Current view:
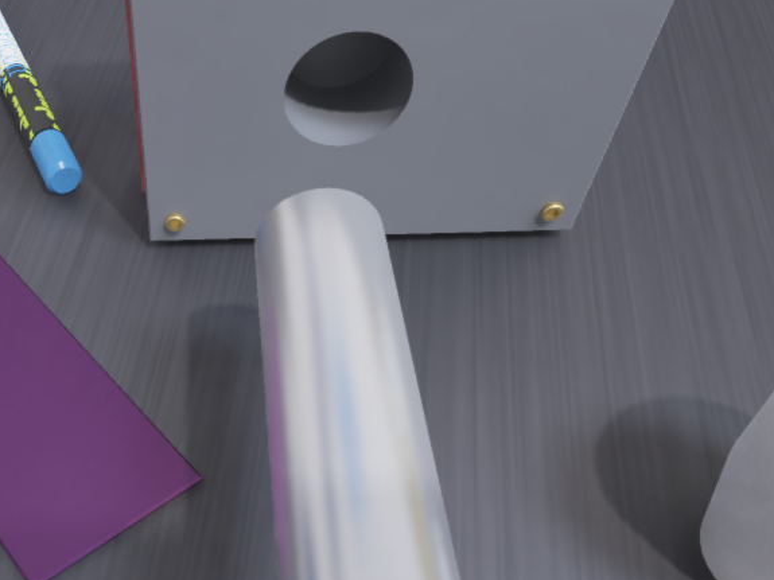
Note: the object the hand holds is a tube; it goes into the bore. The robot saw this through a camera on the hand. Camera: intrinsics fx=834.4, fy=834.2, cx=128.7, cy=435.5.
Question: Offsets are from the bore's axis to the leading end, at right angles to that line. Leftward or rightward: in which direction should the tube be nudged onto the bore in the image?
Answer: Rightward

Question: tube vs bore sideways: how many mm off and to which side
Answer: 7.4 mm, left

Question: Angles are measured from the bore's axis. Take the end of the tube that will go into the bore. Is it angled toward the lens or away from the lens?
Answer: Away from the lens

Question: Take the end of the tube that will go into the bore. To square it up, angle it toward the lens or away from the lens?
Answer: Toward the lens
